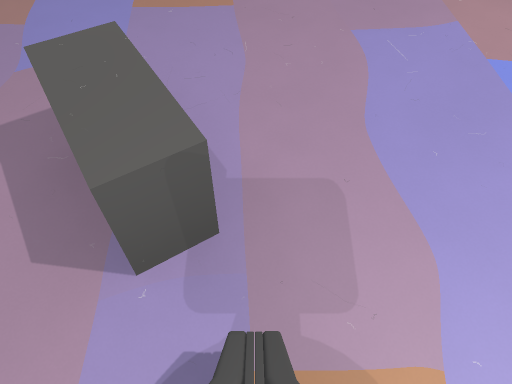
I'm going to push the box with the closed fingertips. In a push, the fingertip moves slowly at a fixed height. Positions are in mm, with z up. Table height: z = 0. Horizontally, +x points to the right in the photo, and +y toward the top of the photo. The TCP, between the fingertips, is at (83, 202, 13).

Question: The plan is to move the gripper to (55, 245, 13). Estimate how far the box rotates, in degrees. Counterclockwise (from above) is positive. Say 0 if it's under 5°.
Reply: 0
